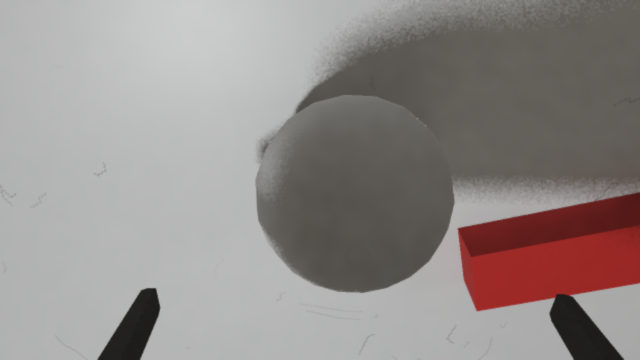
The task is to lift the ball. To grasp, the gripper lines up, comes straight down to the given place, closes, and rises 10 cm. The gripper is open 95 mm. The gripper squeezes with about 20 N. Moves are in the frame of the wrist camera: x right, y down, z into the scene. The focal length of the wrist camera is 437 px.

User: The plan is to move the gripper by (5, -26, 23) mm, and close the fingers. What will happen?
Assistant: It's held firmly, and lifts cleanly.
